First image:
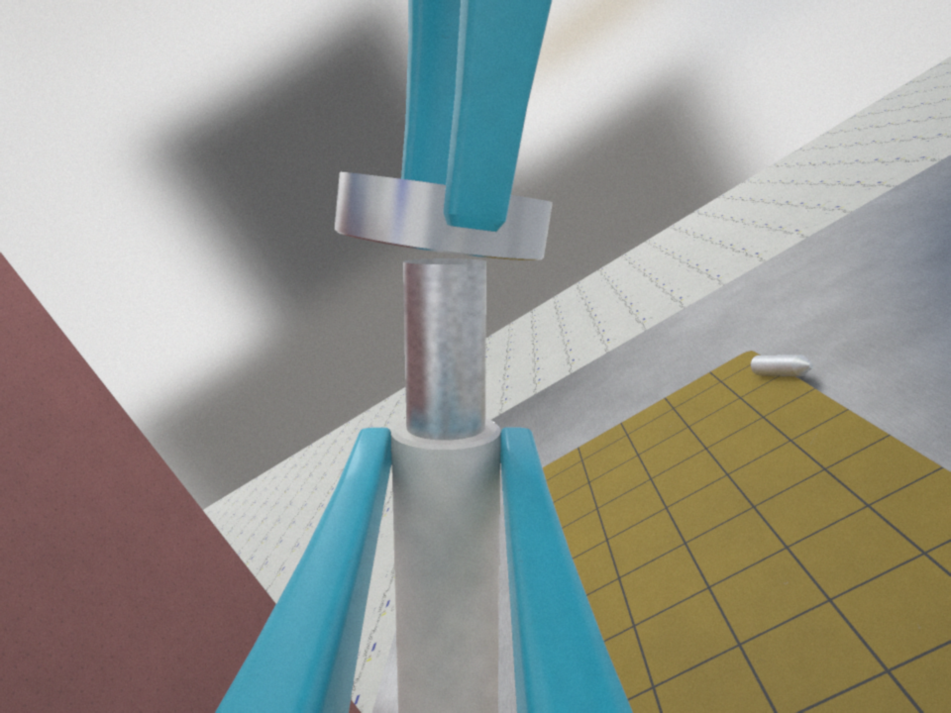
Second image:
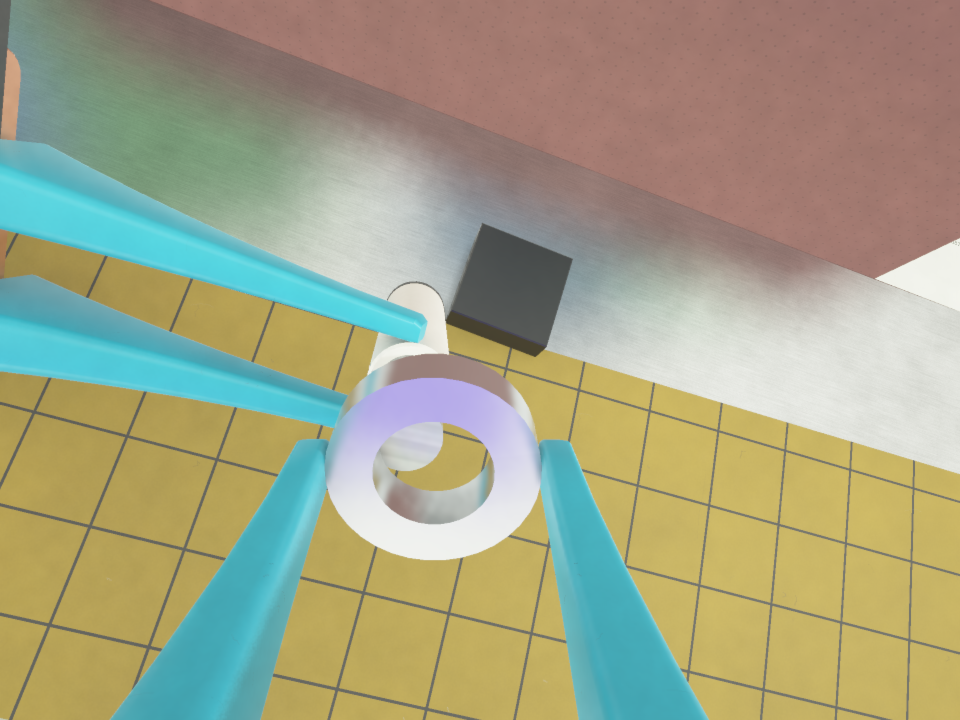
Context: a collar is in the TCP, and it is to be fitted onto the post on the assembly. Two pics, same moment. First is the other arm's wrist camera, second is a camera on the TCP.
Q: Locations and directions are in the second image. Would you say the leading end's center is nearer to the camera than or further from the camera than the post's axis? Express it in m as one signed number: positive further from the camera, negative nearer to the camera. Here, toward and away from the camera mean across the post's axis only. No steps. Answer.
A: 0.0002
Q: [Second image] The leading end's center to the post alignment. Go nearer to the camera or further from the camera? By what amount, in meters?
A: Nearer, 0.0002 m
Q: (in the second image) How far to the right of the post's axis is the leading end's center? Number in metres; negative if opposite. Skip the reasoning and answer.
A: 0.0051
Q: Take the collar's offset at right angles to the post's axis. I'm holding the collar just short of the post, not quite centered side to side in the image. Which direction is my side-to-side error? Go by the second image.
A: Rightward.
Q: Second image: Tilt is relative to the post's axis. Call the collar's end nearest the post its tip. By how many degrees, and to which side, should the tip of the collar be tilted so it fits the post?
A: 3° to the left
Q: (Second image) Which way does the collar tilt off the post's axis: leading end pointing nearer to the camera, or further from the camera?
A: Nearer
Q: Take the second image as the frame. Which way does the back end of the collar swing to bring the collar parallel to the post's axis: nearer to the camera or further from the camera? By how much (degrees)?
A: Nearer, 7°
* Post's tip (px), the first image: (444, 261)
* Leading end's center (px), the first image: (440, 244)
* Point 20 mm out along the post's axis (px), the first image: (443, 124)
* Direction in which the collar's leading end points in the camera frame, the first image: [-0.14, 0.97, 0.21]
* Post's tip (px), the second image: (405, 436)
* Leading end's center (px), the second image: (435, 444)
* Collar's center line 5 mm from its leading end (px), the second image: (434, 461)
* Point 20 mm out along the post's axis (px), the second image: (401, 495)
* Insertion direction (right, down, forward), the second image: [-0.07, -0.28, 0.96]
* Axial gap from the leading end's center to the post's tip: 0.0024 m
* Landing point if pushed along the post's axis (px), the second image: (435, 438)
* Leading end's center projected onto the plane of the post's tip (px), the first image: (440, 259)
